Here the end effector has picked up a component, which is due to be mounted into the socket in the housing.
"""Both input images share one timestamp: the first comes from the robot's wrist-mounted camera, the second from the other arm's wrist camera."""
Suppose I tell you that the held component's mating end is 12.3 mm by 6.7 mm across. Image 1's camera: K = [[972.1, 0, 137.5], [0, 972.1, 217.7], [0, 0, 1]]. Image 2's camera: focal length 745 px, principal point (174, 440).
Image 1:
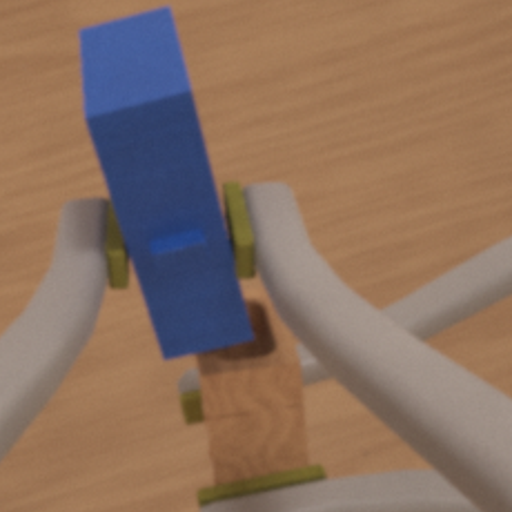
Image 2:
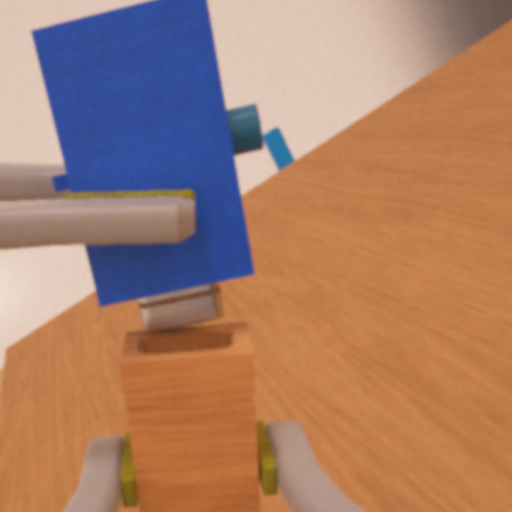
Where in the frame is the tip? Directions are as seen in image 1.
(206, 324)
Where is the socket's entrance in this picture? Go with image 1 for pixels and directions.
(240, 328)
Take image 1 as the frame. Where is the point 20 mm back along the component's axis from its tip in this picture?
(173, 209)
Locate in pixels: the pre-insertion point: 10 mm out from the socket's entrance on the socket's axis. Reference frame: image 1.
(233, 266)
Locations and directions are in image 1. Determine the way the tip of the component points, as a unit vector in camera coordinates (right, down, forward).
[0.24, 0.79, 0.57]
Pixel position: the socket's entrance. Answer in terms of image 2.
(186, 341)
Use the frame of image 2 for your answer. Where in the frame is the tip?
(185, 321)
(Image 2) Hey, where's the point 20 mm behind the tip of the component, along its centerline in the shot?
(156, 186)
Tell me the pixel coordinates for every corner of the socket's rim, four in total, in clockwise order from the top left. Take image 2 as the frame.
(142, 335), (230, 328), (233, 346), (139, 354)
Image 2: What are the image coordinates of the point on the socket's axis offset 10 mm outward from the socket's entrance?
(180, 274)
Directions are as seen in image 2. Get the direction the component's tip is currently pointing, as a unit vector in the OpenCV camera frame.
[0.21, 0.91, 0.35]
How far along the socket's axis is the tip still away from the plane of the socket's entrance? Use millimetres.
1.4 mm
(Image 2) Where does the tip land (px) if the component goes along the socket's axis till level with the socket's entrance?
(186, 330)
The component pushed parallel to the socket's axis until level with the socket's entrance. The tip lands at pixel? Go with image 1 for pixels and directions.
(207, 332)
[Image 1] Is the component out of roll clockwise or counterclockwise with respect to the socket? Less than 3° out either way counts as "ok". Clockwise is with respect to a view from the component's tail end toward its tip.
ok
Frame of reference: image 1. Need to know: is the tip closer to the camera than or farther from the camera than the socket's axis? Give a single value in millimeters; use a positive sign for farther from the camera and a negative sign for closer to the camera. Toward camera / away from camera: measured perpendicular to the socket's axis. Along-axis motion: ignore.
-0.3
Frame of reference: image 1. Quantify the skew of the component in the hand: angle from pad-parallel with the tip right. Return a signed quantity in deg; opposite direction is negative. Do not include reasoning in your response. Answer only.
9
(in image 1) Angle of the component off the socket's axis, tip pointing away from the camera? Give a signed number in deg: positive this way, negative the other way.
7
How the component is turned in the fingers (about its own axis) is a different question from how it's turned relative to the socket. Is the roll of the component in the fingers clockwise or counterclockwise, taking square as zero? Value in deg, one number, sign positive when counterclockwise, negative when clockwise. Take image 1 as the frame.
4
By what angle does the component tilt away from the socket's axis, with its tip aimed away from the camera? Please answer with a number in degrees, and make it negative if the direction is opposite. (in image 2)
-7
